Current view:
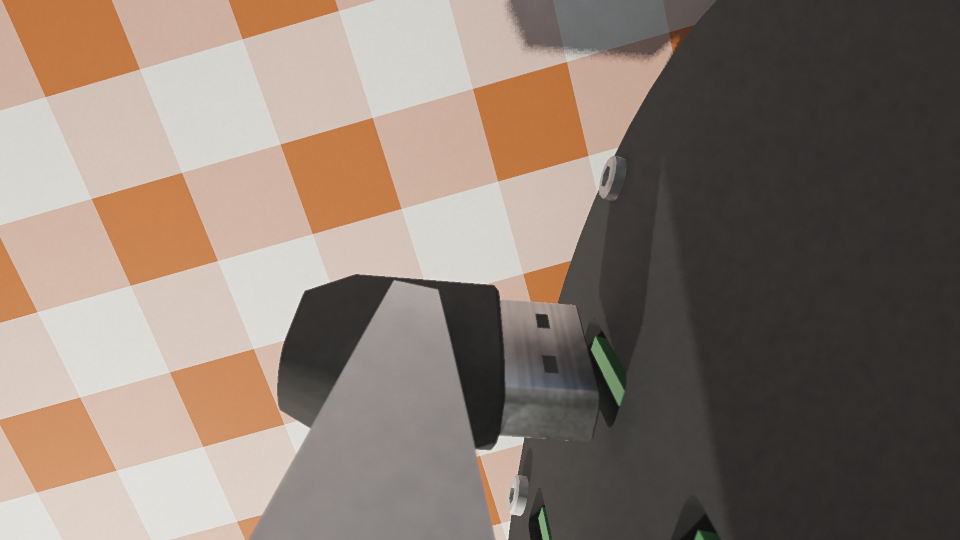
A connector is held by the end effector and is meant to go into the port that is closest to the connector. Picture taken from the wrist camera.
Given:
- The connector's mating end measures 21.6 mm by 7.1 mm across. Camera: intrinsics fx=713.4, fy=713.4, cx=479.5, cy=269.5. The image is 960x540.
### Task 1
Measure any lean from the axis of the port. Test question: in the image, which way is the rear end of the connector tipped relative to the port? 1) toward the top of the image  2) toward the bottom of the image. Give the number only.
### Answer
2
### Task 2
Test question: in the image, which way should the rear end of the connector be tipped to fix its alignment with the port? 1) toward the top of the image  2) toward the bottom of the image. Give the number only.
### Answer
1
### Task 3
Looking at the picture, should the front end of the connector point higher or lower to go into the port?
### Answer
lower
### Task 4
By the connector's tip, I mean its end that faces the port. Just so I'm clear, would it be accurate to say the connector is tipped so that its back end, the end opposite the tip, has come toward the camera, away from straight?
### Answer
No
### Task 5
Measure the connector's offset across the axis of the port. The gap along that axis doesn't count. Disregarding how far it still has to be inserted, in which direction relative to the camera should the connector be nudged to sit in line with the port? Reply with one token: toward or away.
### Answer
away
